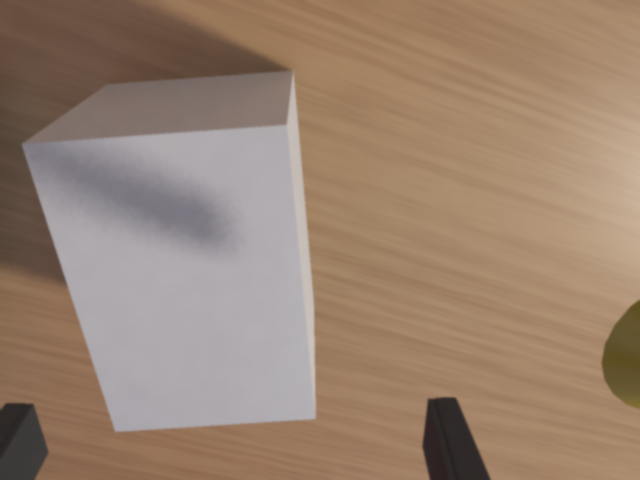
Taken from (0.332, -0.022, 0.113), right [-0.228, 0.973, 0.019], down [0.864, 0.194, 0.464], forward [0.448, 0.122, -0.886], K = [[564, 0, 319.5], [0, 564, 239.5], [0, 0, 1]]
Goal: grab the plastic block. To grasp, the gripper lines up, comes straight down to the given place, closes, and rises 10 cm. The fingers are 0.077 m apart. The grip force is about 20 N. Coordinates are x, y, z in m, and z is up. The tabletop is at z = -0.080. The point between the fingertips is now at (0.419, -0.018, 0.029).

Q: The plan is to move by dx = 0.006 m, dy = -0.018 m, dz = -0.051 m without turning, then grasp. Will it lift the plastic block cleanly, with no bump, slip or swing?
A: Yes.

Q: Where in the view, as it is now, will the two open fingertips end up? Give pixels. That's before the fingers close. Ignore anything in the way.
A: (50, 295) and (324, 293)

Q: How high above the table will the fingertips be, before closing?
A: 0.058 m
